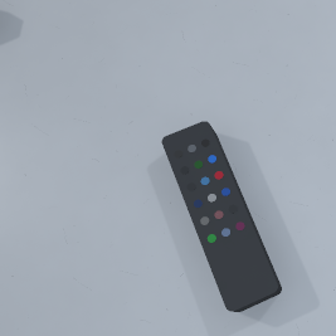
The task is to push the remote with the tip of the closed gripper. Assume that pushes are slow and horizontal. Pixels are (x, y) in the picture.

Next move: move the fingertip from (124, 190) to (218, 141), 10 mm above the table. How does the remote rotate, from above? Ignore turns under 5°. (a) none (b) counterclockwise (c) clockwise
c

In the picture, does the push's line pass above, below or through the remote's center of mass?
Above it

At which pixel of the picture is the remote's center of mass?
(220, 213)
